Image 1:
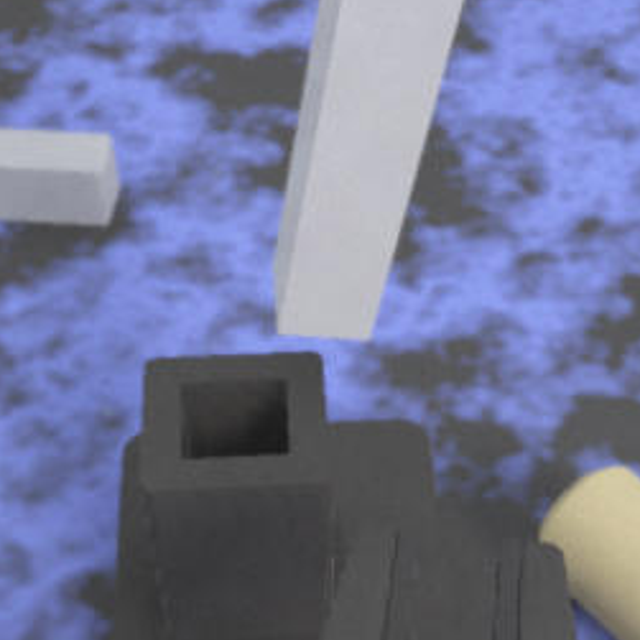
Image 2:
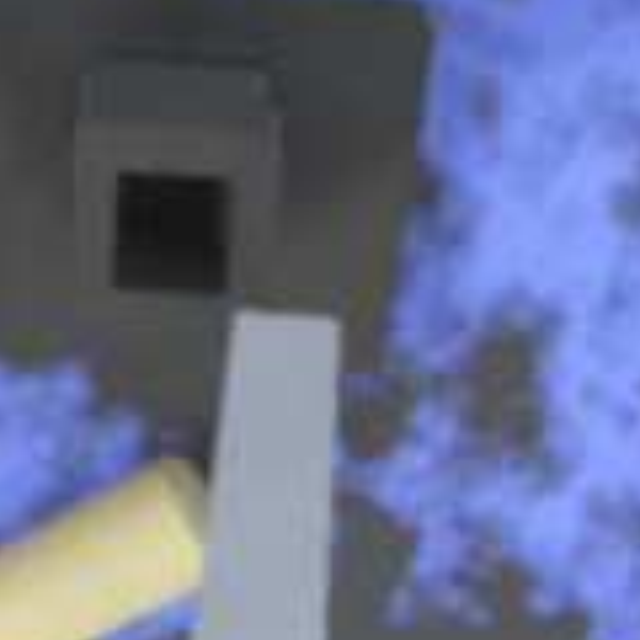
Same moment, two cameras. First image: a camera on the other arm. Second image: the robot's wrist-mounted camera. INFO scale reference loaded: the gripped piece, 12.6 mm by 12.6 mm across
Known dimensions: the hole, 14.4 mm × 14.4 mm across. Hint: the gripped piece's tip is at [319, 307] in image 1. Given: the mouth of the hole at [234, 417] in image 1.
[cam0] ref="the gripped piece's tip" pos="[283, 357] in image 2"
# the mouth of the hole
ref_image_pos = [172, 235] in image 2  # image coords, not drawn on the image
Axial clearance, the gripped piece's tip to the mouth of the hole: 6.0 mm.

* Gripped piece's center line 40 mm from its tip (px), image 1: [375, 57]
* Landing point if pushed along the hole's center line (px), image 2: [280, 340]
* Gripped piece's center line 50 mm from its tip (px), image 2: [260, 616]
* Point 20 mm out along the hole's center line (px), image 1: [222, 301]
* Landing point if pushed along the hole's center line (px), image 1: [320, 340]
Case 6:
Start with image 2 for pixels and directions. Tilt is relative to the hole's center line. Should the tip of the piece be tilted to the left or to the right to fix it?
The tip should be tilted to the left.
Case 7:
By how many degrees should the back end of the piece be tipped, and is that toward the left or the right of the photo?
8°, toward the right.
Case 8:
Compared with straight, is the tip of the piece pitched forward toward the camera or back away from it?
The tip is pitched forward toward the camera.
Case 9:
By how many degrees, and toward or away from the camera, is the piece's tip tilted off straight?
9 degrees, toward the camera.
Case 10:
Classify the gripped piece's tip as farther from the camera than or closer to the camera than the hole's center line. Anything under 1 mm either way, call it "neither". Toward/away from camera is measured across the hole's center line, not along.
Farther
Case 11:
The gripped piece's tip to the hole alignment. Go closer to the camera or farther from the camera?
Closer
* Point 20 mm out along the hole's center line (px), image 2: [174, 290]
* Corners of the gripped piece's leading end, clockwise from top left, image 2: [242, 314], [332, 321], [323, 399], [237, 392]
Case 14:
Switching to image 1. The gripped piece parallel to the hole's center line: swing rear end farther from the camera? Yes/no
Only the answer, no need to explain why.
Yes
